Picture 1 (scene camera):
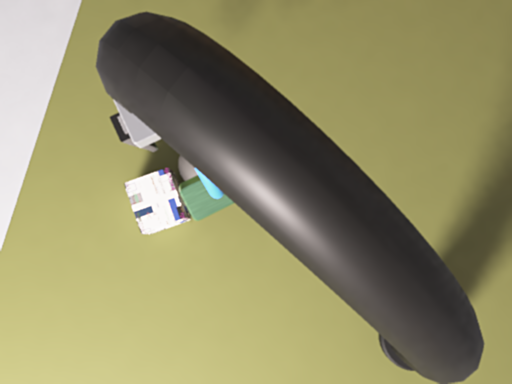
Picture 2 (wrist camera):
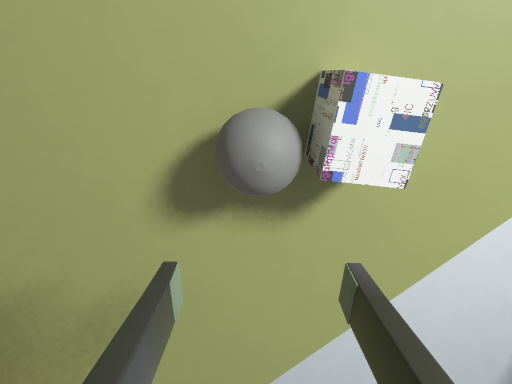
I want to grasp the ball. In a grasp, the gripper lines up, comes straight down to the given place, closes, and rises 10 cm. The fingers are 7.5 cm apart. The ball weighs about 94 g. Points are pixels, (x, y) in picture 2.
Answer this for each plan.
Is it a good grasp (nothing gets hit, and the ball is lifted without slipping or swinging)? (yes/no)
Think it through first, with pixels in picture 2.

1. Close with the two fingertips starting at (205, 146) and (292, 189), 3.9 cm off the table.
Way in: clear.
The fingers overlap it by 2.8 cm from their tips.
Width at the pads: 6.4 cm
Once gripped, the pads press on it about 10° from head-on.
Weight: about 94 g
Center of mass: (258, 152), 1.3 cm horizontally from the middle of where it's gripped
The pads can hold that.
Answer: yes
